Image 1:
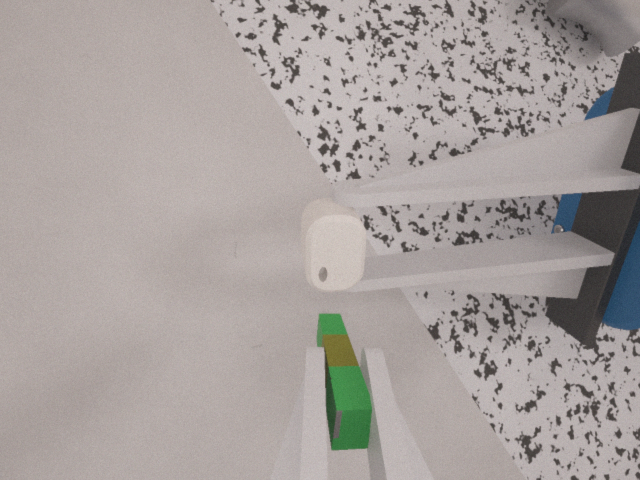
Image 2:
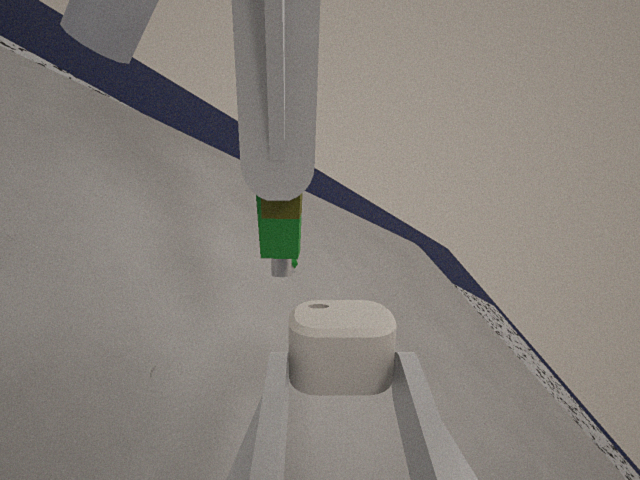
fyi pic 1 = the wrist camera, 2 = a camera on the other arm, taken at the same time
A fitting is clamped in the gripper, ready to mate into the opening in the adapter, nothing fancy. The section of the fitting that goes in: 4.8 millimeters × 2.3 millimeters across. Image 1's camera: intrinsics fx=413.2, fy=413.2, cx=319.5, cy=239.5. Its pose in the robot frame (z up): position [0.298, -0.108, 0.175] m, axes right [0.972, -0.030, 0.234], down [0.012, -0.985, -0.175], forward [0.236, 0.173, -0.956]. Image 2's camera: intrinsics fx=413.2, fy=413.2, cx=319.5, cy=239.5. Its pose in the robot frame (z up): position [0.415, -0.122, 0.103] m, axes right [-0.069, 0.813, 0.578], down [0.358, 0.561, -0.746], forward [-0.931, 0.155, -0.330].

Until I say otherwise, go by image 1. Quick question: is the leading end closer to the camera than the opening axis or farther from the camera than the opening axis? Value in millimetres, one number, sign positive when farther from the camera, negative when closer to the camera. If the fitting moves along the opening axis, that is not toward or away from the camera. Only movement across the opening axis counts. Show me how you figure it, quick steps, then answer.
Image 1: leading end at [325, 315], opening at [323, 274]
Image 2: leading end at [281, 275], opening at [318, 306]
Let g be the gap along the axis, d the offset away from image 1's camera, and s the offset to the right in image 1
s ≈ -2.2 mm
In image 1 it looks 11.4 mm out along the axis: 0.51 g + 0.86 d + 0.02 s = 11.4
In image 2 it looks 7.1 mm out along the axis: 0.9 g - 0.11 d - 0.41 s = 7.1
Solving: g = 7.9 mm, d = 8.6 mm
=> 8.6
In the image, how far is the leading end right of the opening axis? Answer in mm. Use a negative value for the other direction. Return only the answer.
-2.2
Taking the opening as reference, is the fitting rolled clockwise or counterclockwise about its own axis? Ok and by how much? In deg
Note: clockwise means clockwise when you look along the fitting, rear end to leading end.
3° clockwise
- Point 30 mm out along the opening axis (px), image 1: [340, 340]
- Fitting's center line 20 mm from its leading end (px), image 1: [337, 364]
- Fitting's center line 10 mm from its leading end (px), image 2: [280, 234]
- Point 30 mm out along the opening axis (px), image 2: [319, 182]
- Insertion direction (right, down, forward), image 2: [-0.01, 0.96, 0.28]
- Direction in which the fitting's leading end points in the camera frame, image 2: [-0.01, 0.96, 0.28]
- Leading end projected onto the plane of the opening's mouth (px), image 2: [281, 306]
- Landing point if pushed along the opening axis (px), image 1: [321, 300]
